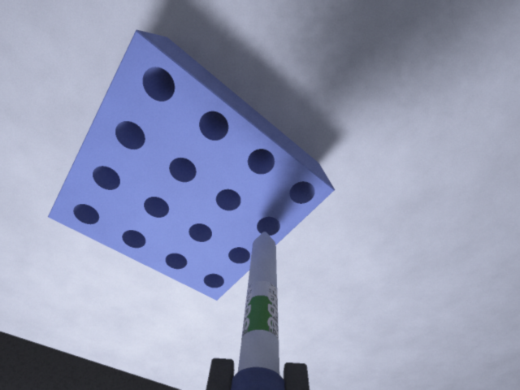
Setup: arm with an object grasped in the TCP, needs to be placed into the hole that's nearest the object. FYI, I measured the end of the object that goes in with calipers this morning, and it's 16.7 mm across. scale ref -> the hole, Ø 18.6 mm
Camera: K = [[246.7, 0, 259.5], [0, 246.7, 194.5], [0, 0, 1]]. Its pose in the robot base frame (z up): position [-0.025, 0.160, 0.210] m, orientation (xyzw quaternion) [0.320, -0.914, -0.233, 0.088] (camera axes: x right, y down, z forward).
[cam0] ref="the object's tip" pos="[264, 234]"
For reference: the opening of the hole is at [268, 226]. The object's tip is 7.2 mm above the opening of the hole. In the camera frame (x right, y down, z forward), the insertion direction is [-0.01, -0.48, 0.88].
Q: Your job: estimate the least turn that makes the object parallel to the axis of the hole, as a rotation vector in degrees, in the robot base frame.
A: [-1, -5, 0]
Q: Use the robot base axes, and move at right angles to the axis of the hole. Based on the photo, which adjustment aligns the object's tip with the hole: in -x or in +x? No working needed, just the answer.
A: -x
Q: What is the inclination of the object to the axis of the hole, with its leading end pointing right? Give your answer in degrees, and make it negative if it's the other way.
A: 3
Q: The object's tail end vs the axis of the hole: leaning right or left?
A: Left
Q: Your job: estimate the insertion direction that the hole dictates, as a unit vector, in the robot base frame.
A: [0.00, 0.00, -1.00]
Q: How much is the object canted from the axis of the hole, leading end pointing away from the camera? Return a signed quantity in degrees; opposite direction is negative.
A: 4
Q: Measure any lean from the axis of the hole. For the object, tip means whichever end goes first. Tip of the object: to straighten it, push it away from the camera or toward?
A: Toward
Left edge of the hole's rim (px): [256, 227]
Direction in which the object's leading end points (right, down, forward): [0.04, -0.42, 0.91]
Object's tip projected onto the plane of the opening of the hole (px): [264, 228]
